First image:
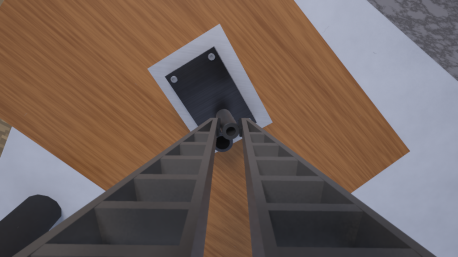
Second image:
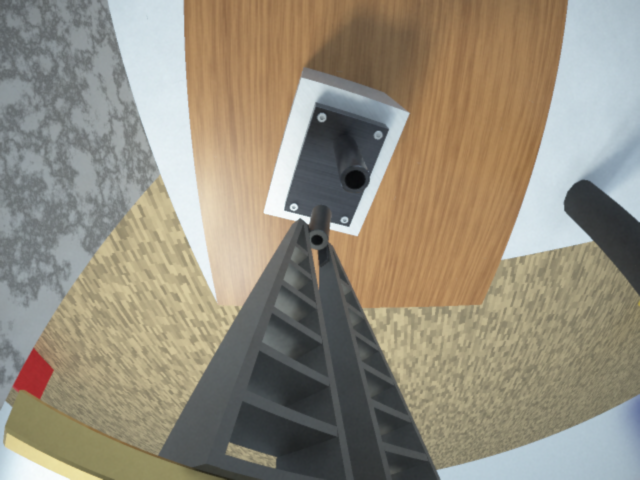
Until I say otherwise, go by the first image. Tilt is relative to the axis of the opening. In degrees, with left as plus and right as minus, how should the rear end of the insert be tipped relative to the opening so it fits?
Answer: +7.8°
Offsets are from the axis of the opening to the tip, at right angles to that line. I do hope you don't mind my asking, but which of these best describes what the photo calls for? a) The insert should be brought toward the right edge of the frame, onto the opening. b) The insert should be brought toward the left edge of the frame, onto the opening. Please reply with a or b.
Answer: b
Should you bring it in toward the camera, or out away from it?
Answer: Out away from it
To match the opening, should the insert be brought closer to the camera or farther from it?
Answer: Farther
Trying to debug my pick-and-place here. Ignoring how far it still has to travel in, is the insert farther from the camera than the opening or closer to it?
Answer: Closer
